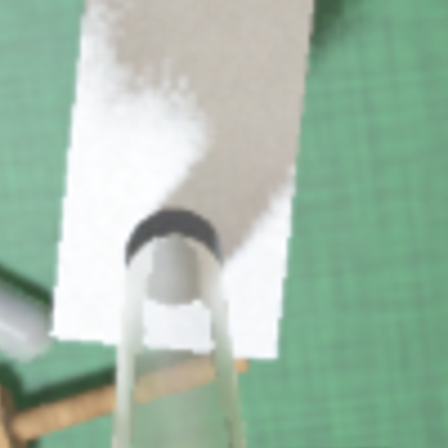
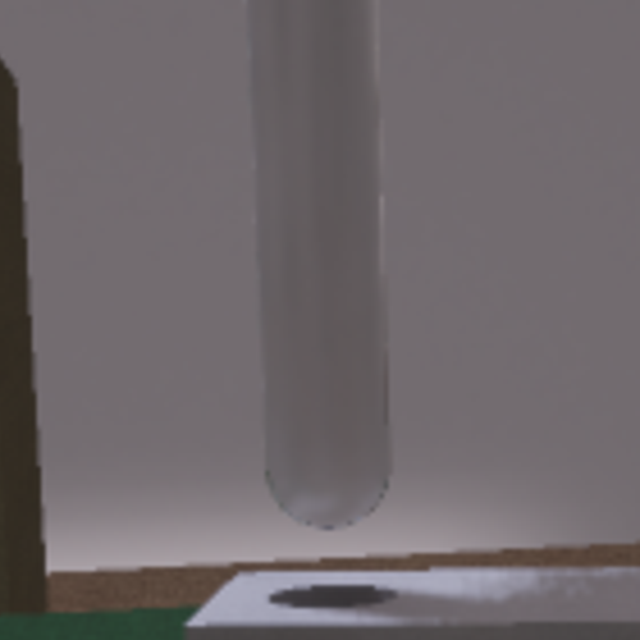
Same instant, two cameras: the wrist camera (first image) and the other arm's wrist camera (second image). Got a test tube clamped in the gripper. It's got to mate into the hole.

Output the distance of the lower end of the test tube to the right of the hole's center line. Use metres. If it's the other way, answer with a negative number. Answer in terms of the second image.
0.000
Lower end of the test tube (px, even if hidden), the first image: (173, 272)
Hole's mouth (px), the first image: (173, 257)
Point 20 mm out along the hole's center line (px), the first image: (175, 310)
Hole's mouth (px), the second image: (332, 596)
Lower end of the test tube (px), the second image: (330, 527)
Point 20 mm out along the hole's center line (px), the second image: (324, 378)
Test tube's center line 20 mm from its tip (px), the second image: (322, 306)
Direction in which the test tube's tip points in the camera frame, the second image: [0.05, 0.98, 0.17]
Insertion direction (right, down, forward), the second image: [0.05, 0.98, 0.17]
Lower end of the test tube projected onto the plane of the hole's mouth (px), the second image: (332, 596)
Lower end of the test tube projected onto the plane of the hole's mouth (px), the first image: (173, 257)
